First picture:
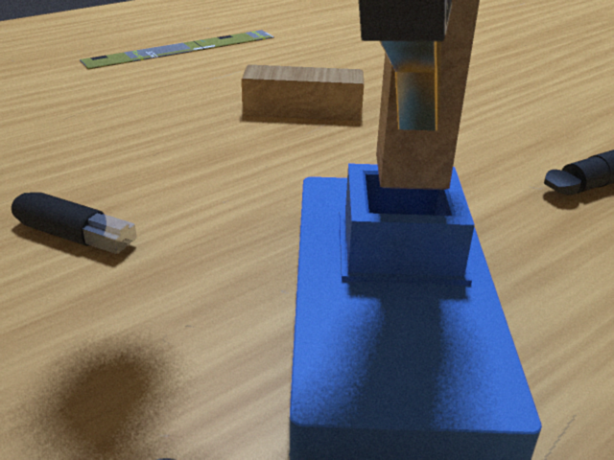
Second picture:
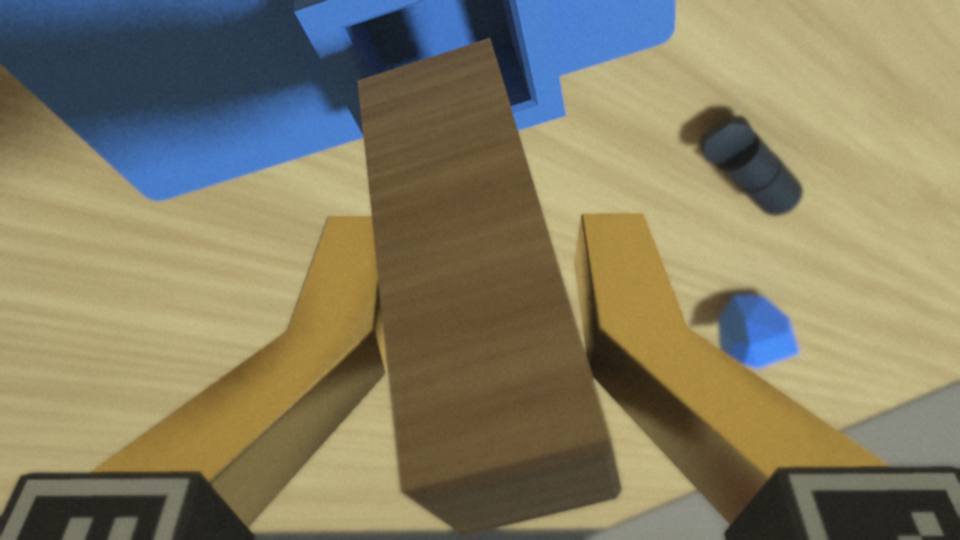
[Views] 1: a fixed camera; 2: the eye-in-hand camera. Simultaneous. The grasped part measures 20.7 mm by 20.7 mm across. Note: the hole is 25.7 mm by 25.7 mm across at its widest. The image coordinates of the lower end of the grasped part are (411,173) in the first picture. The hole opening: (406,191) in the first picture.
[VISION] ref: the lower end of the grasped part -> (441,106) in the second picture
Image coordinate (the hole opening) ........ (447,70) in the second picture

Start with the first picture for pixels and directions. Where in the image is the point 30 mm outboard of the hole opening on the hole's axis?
(417,105)
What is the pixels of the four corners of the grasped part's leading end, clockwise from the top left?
(379,159), (436,160), (445,189), (383,187)
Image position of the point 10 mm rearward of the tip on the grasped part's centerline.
(414,145)
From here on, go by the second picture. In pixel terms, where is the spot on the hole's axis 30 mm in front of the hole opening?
(477,203)
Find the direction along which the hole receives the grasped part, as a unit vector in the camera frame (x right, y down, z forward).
[-0.18, -0.81, 0.56]
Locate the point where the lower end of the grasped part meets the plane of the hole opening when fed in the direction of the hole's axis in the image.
(435,75)
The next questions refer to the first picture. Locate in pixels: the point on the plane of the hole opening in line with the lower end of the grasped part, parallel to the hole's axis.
(408,195)
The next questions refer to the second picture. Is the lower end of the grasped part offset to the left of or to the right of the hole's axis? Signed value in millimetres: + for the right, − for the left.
-2.1
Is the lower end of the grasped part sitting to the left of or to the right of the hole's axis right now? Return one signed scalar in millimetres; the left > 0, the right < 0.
2.1
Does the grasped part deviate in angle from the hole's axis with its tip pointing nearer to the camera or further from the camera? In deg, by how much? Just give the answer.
0°
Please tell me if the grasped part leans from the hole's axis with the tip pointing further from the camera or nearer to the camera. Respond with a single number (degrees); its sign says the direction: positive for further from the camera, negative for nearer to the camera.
0
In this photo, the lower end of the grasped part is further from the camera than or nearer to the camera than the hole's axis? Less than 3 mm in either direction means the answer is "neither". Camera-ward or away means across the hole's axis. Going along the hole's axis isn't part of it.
neither
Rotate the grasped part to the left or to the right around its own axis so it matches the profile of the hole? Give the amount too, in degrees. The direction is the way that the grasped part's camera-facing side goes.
0°
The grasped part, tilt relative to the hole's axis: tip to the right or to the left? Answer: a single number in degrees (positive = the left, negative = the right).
0
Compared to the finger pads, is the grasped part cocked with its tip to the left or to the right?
left
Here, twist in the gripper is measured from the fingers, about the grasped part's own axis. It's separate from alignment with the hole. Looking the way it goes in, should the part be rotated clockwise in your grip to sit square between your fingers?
Yes
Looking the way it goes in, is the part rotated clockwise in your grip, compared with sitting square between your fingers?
No
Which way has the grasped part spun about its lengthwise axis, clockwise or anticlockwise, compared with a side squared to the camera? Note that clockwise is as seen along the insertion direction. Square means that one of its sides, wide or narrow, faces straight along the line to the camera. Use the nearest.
anticlockwise
